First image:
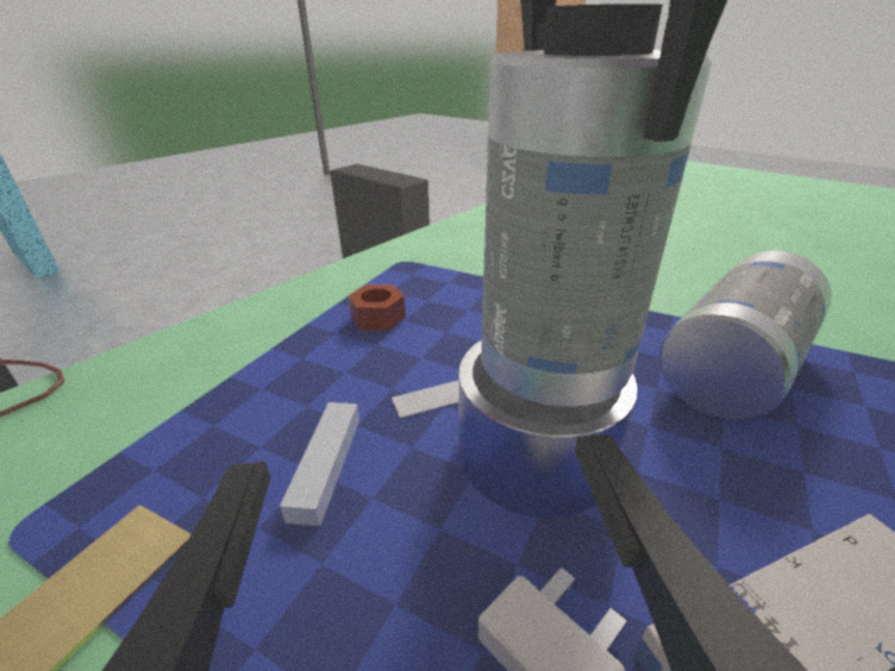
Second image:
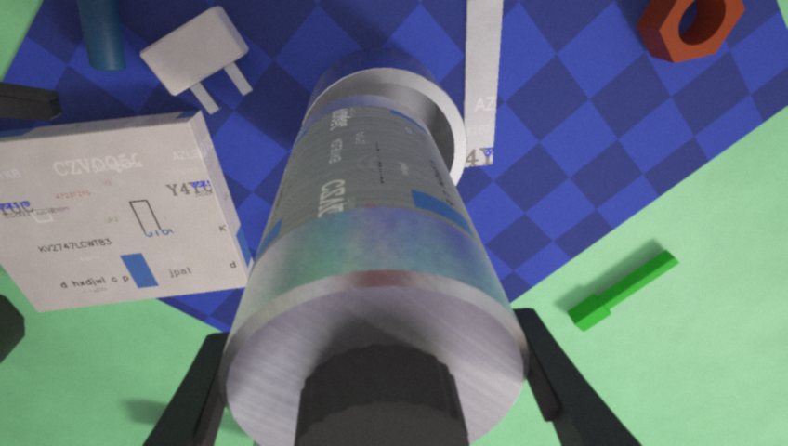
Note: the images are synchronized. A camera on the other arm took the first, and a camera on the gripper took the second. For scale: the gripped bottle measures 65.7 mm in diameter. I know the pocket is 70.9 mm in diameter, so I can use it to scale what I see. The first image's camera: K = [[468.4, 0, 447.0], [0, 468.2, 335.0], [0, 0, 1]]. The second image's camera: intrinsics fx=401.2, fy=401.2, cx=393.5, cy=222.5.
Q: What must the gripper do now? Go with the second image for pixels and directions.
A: Move the gripped bottle 9.3 mm to the right and 3.1 mm away from the viewer. Then guide it straight in.
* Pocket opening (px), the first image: (545, 373)
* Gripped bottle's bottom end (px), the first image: (554, 360)
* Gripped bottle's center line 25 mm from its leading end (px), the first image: (560, 311)
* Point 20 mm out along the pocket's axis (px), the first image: (549, 338)
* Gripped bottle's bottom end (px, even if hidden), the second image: (365, 166)
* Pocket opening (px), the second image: (384, 156)
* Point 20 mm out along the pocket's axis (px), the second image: (387, 174)
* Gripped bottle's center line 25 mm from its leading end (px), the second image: (367, 191)
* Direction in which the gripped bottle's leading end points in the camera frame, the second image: [-0.08, -0.53, 0.84]
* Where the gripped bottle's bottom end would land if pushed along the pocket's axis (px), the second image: (364, 153)
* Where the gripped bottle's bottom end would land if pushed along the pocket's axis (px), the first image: (550, 386)
